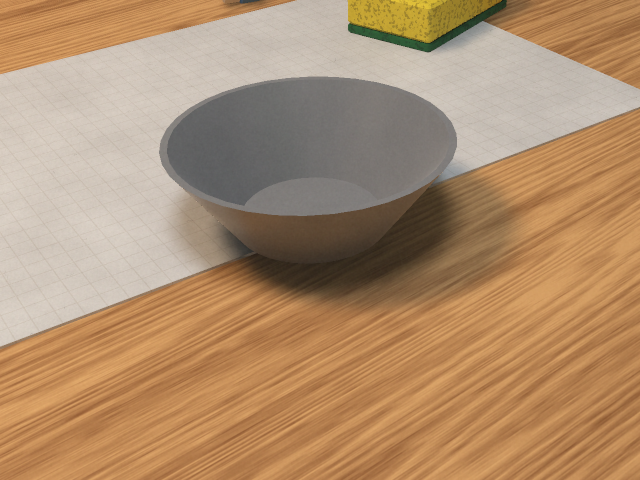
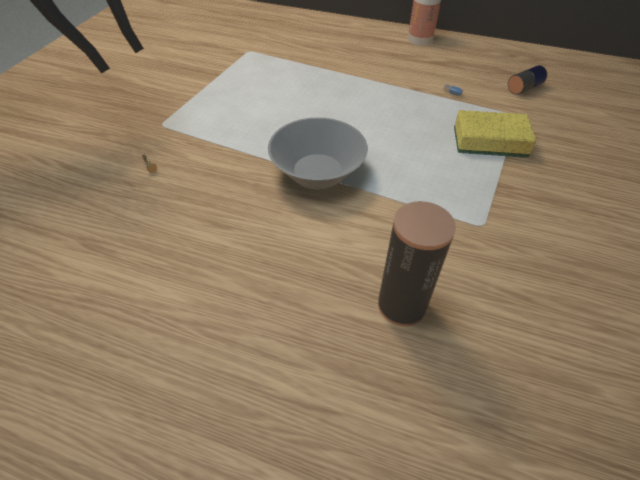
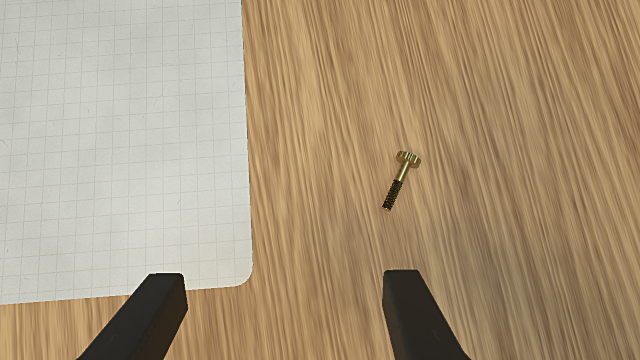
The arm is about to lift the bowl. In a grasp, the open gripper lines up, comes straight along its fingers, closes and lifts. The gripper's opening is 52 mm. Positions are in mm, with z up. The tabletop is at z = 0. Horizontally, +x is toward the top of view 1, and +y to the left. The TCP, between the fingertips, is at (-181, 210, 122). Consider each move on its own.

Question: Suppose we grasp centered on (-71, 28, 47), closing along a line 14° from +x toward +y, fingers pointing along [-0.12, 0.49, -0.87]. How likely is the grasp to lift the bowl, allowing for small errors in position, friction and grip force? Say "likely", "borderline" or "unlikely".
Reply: unlikely

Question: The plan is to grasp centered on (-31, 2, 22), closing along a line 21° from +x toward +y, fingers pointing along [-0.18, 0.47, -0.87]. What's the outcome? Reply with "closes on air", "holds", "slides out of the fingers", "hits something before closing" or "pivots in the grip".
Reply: hits something before closing
